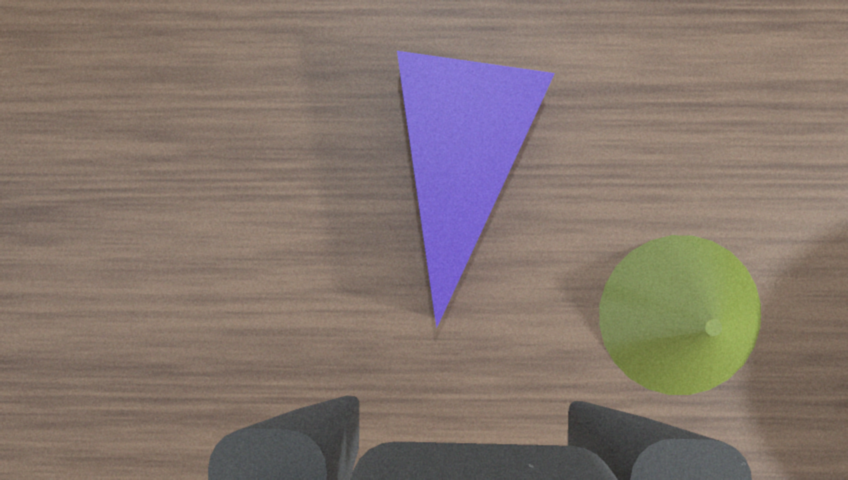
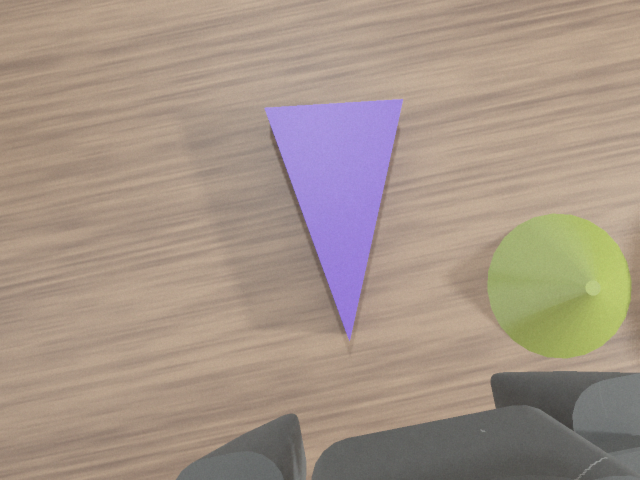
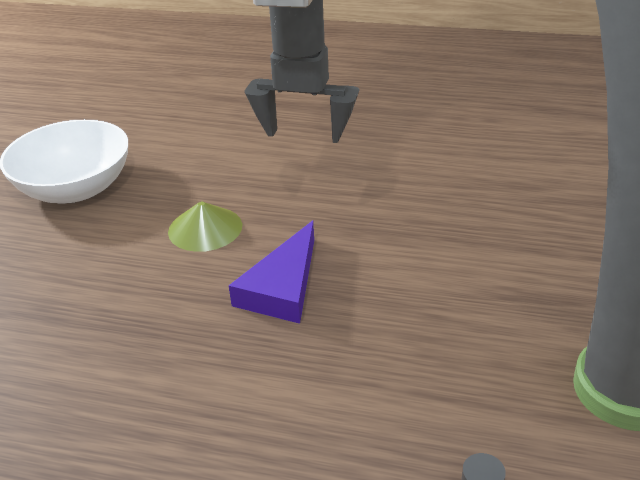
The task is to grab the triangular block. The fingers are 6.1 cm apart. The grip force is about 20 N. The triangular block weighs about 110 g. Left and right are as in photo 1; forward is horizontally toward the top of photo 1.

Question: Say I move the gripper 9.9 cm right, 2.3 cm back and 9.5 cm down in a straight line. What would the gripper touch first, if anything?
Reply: Nothing
